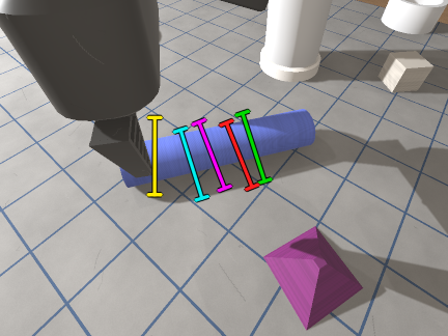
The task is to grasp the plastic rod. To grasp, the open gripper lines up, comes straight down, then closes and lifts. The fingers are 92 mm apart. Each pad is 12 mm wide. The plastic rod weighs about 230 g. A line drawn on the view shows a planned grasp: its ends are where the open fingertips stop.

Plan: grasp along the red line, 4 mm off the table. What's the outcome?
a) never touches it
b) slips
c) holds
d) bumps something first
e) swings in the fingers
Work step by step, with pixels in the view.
Open fingertips: (226, 122) and (252, 187)
Way in: clear.
The fingers overlap it by 37 mm from their tips.
Width at the pads: 40 mm
Once gripped, the pads press on it head-on.
Weight: about 230 g
Center of mass: (221, 145), 18 mm horizontally from the middle of where it's gripped
The pads can hold that.
Answer: c
